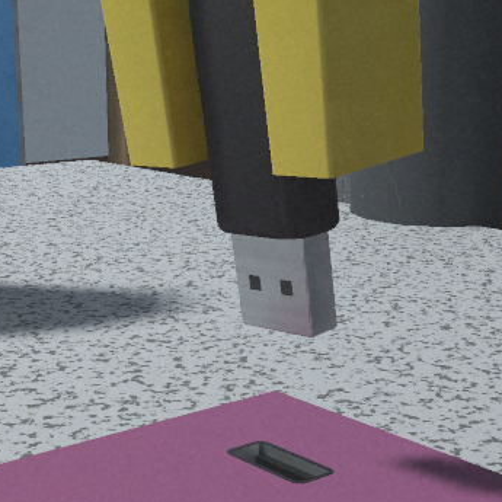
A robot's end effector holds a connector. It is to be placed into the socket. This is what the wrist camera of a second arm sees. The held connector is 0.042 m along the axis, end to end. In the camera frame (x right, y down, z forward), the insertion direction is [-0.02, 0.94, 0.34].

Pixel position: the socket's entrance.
[279, 461]
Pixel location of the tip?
[289, 326]
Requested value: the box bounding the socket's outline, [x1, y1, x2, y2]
[230, 442, 330, 482]
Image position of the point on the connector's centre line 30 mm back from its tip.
[259, 67]
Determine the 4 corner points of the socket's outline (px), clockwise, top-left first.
[230, 451], [261, 442], [330, 471], [299, 482]
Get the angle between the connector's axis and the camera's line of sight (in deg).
73°
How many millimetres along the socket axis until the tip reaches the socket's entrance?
17.2 mm
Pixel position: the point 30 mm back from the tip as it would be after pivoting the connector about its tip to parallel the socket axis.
[296, 64]
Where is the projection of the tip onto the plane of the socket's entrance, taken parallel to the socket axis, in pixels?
[285, 459]
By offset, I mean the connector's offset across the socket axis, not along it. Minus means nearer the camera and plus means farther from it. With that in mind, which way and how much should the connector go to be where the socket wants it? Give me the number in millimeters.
-0.8 mm
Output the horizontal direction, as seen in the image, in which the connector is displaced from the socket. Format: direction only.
right
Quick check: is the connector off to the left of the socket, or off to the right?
It's off to the right.
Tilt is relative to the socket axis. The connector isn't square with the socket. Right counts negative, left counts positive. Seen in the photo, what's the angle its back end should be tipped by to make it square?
-8°
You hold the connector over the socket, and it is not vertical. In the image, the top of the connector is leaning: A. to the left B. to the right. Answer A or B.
A
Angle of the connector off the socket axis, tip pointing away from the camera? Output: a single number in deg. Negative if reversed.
2
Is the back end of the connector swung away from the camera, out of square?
No
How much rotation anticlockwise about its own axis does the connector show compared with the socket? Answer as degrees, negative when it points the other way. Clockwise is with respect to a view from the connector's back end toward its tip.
2
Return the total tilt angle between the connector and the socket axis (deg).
8°
